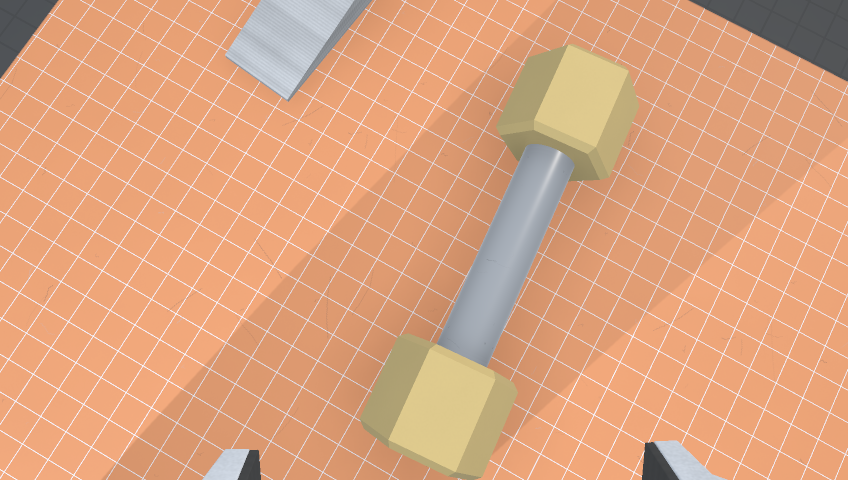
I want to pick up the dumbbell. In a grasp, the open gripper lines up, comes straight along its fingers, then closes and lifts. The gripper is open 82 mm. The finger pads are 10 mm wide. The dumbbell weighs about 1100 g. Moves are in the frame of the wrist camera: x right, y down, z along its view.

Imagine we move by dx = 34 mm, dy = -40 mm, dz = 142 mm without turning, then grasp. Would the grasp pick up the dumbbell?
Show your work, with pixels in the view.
Open fingertips: (421, 260) and (611, 258)
Their height above the table: 34 mm
Way in: clear.
The fingers overlap it by 4 mm from their tips.
They meet a corner or a slope.
That's too steep for friction to hold.
Answer: No

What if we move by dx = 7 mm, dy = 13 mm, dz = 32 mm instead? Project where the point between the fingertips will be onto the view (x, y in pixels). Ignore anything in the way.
(475, 472)

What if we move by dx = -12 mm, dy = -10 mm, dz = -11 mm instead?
(395, 435)

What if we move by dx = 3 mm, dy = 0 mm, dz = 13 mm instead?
(462, 447)

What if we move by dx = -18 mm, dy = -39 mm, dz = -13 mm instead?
(364, 288)

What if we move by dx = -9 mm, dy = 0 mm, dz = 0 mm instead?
(411, 466)
